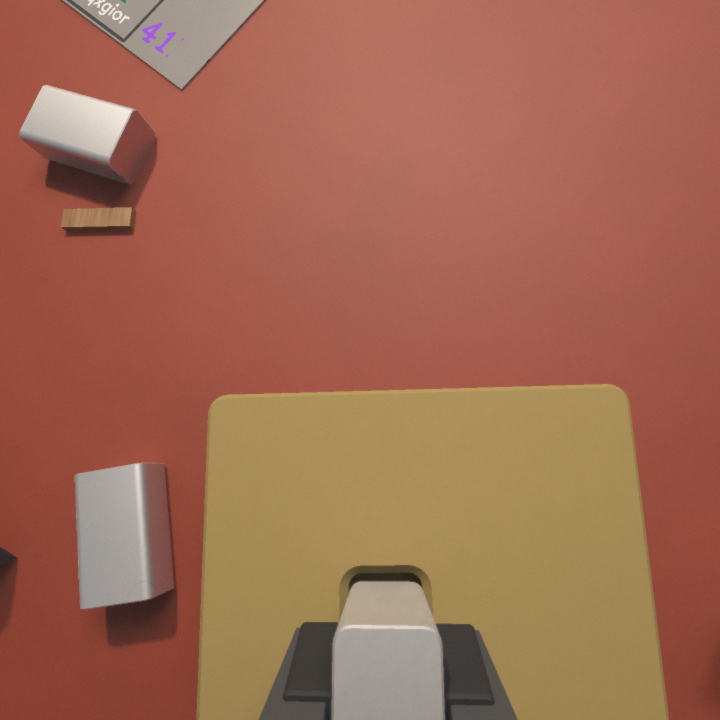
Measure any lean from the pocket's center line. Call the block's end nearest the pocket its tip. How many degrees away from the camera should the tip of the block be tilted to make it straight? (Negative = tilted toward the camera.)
-2°
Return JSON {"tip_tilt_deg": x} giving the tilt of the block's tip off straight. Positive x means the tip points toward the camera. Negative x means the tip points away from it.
{"tip_tilt_deg": -2}
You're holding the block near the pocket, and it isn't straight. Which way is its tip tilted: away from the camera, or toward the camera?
away
